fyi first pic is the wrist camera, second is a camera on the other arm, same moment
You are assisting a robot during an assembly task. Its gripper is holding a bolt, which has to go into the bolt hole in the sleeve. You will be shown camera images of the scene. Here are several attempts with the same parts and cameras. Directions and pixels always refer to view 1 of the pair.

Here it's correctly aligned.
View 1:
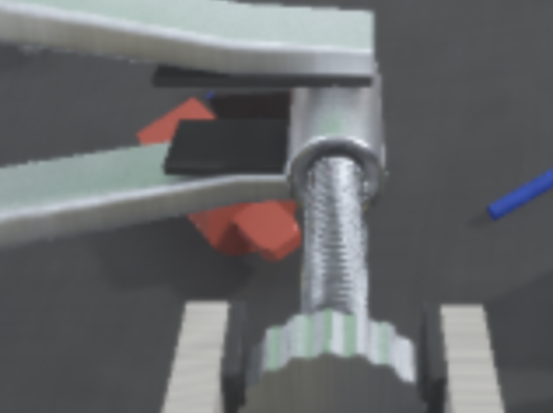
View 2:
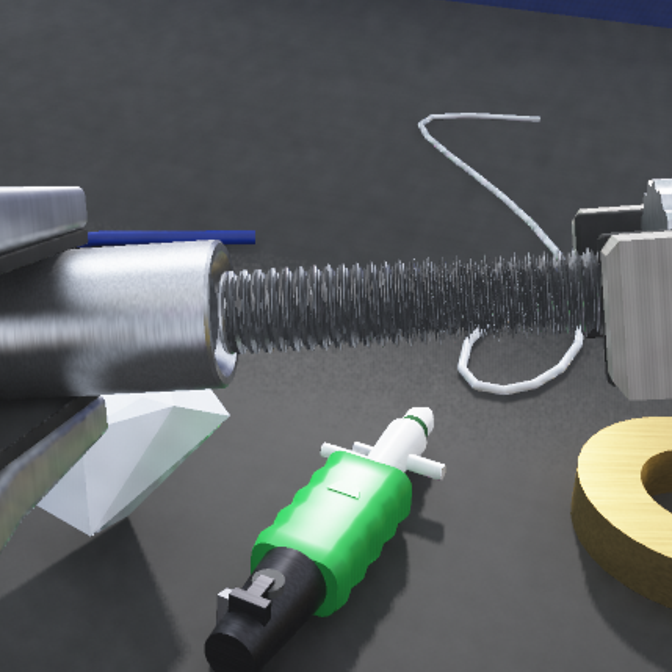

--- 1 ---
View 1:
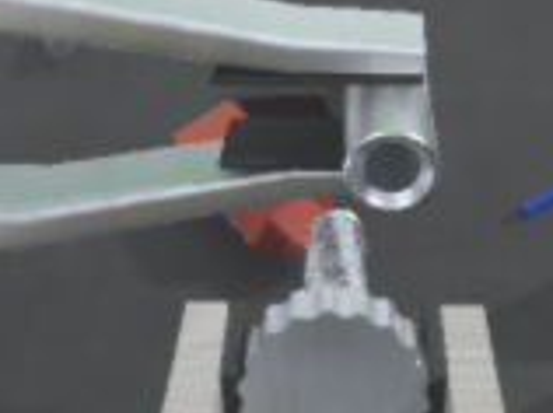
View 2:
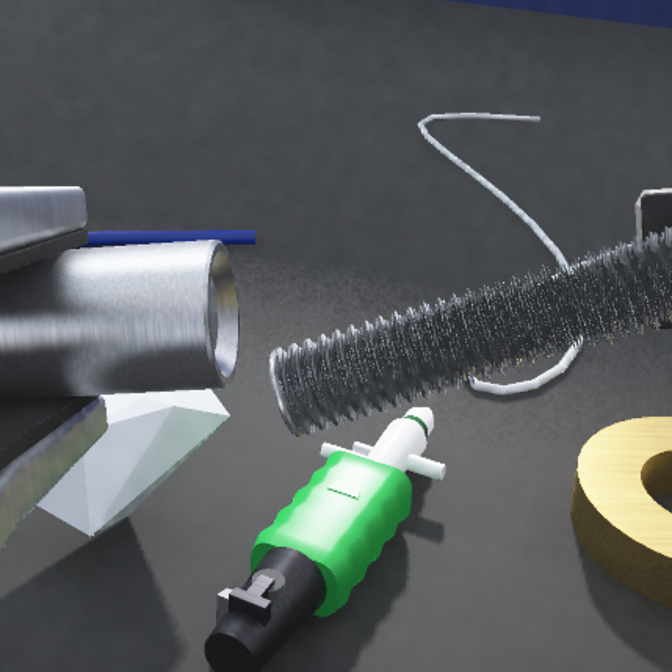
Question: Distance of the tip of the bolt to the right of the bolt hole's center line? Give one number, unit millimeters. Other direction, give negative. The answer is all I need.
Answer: -10.3
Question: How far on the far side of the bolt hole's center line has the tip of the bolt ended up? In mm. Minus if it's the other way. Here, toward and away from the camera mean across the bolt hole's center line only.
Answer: +7.0
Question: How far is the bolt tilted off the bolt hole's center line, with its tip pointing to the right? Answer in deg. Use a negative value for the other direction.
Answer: -1
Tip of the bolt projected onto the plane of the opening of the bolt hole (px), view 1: (335, 209)

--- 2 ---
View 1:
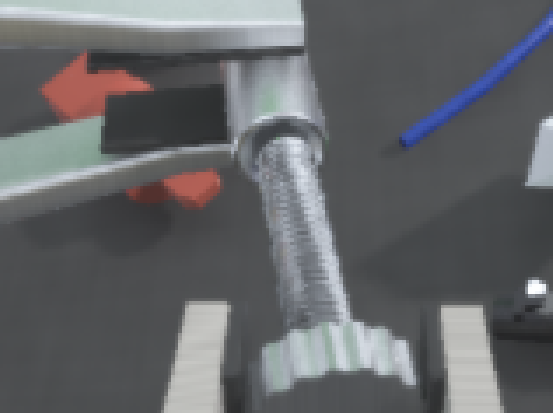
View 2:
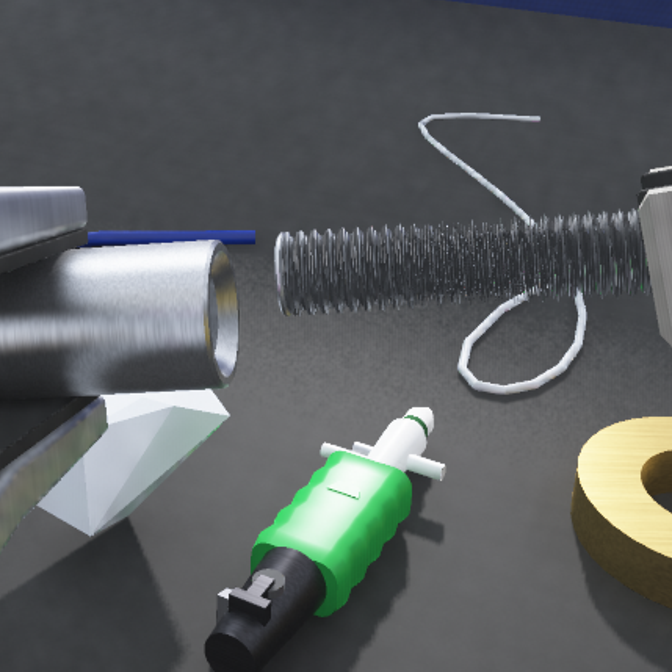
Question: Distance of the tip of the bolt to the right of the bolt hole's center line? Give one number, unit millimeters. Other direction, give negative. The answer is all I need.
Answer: +0.6
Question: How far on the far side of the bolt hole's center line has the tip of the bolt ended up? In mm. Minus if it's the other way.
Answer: -4.0
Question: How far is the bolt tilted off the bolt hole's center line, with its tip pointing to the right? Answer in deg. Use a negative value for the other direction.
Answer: 0
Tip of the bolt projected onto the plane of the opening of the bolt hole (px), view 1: (281, 134)

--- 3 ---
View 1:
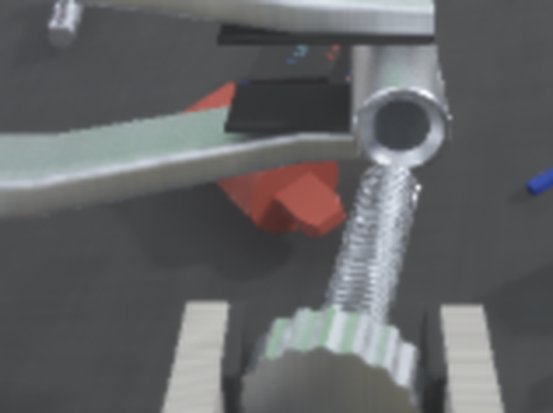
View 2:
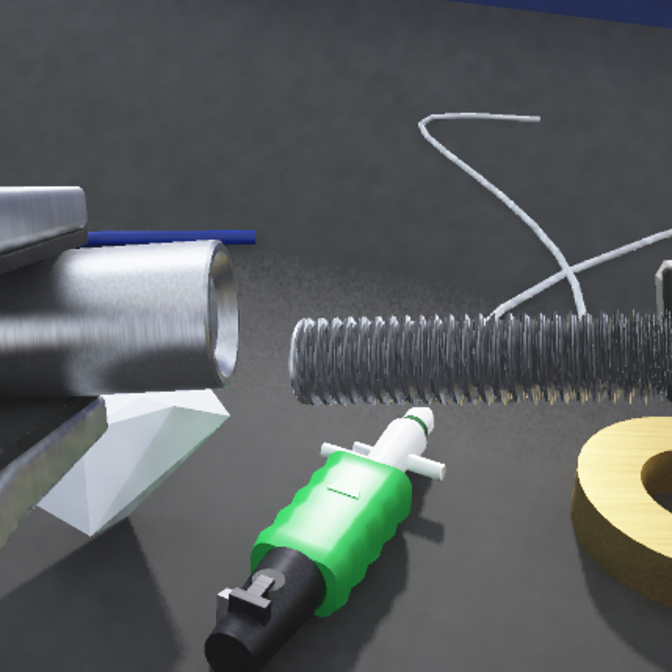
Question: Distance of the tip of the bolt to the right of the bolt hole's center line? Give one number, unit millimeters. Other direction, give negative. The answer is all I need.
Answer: -2.9
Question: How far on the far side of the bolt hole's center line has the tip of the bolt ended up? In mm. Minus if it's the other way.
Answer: +5.4
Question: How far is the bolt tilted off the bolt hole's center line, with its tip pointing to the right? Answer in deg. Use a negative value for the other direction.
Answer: +10
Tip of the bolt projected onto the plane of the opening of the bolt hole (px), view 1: (387, 159)

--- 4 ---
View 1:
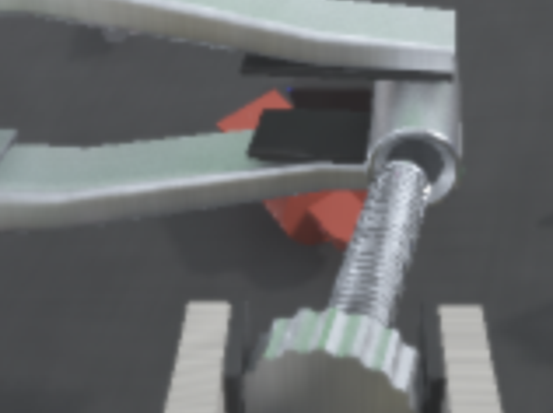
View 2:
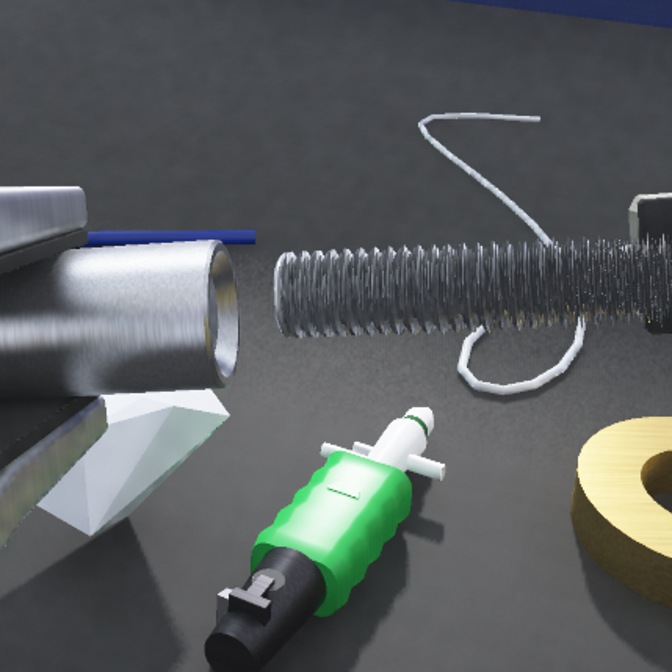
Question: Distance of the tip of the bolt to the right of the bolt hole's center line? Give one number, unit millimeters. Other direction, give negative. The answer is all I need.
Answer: -2.1
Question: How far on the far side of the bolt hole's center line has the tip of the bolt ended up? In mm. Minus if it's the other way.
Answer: -2.0
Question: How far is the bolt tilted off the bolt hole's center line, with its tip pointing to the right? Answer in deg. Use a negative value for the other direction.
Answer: +8
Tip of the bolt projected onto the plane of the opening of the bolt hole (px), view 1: (402, 160)

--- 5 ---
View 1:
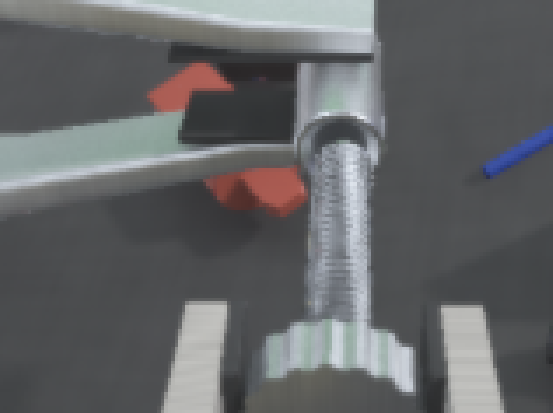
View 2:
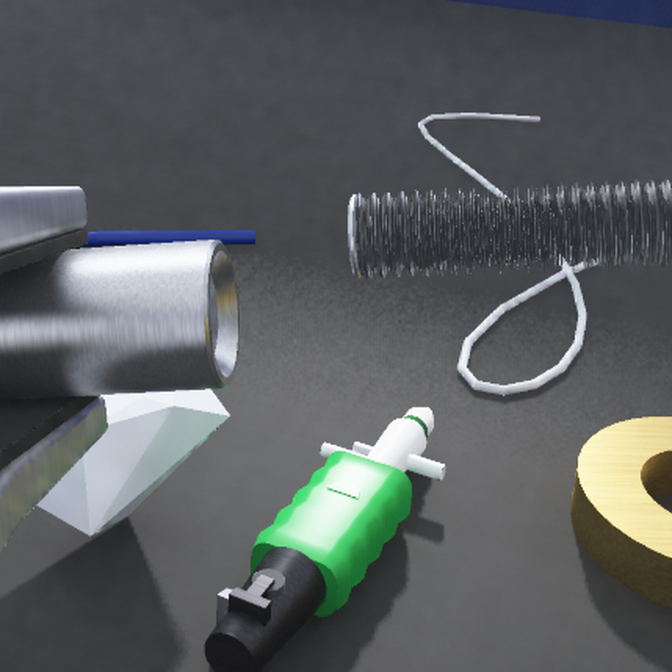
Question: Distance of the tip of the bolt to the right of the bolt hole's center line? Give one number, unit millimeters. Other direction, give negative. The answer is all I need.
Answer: +0.7
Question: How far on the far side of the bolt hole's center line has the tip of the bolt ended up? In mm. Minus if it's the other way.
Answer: -7.8
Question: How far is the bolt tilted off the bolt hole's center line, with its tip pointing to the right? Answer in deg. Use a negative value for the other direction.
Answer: +1
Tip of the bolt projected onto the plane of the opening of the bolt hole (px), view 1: (343, 115)
